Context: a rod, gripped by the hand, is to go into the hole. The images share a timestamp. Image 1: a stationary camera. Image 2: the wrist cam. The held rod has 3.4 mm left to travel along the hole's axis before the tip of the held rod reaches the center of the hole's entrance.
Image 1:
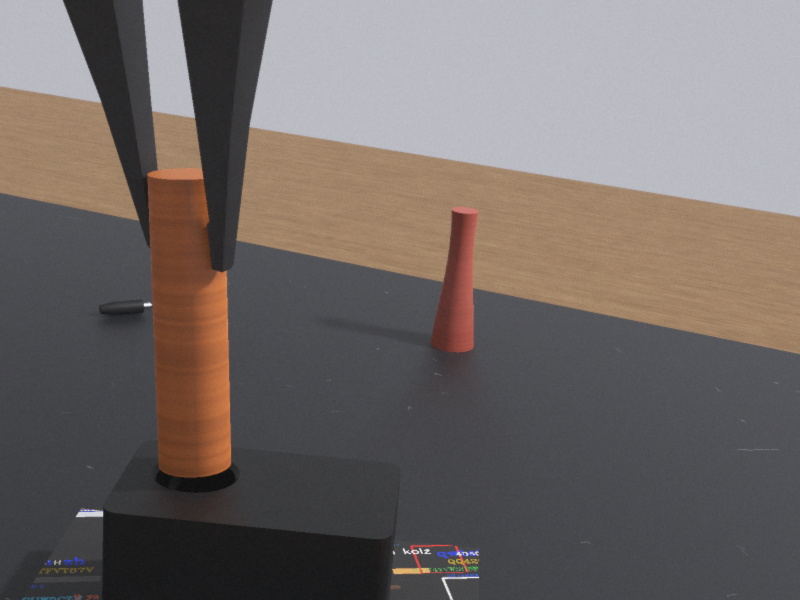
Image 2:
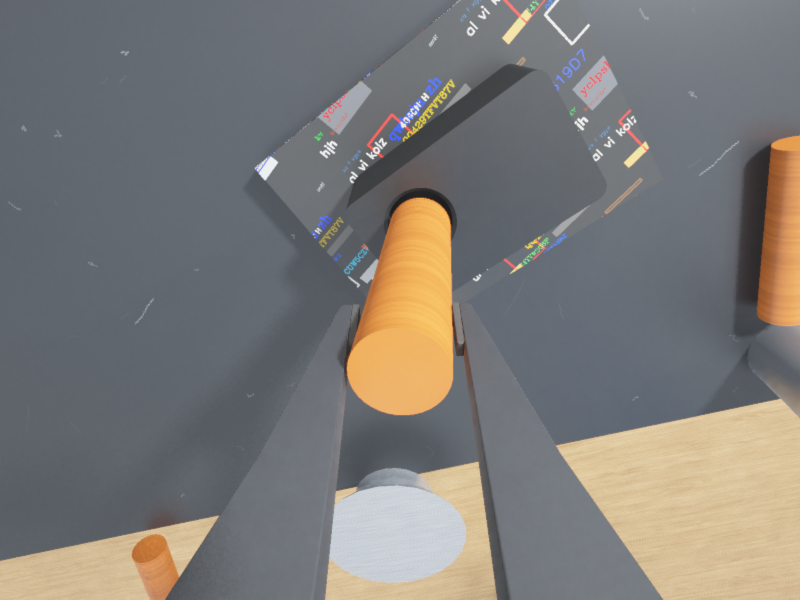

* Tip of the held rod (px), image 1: x=195, y=463
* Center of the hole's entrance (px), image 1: x=196, y=472
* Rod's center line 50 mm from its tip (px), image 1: x=190, y=321
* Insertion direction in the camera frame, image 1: [-0.08, 0.95, 0.30]
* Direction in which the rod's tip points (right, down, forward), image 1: [-0.01, 0.97, 0.25]
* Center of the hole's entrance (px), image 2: x=420, y=223
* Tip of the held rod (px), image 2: x=420, y=227
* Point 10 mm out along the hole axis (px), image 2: x=421, y=232
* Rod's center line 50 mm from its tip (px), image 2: x=412, y=281
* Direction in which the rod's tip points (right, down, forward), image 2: [0.08, -0.47, 0.88]
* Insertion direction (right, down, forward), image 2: [-0.01, -0.47, 0.88]
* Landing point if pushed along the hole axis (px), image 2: x=419, y=224
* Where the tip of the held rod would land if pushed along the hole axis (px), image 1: x=194, y=472
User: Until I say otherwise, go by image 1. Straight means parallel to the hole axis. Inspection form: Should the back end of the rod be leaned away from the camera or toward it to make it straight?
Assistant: The back end should be leaned 3.8° toward the camera.
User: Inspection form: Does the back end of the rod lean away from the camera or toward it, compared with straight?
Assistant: The back end leans 3.8° away from the camera.
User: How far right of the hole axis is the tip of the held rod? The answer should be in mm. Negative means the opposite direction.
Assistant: -0.4
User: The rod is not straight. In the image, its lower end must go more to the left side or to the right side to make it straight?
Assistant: left
